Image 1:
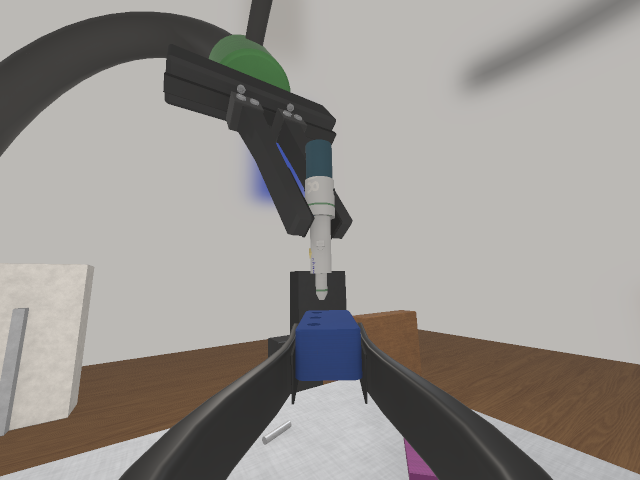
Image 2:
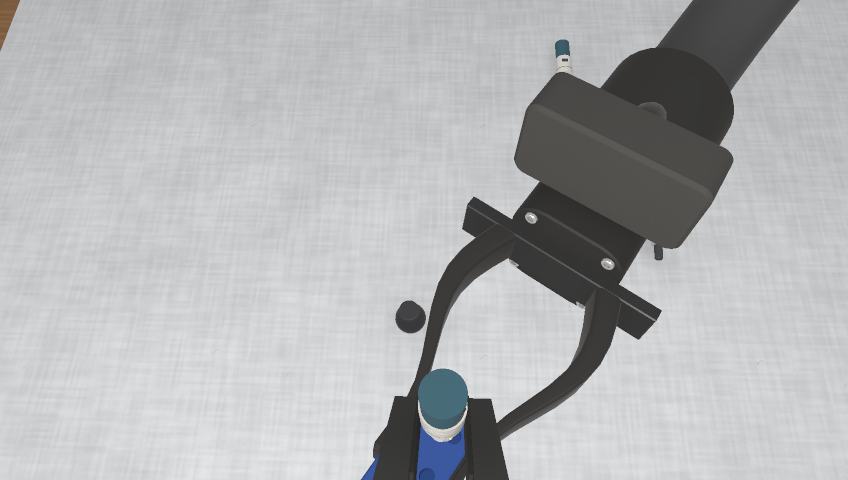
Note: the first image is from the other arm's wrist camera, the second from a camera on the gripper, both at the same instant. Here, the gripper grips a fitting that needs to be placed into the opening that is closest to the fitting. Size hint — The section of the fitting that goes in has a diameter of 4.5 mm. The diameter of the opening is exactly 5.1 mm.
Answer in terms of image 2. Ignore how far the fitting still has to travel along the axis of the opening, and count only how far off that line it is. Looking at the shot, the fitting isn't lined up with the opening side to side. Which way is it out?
Left

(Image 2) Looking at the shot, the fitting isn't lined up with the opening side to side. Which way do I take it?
Right
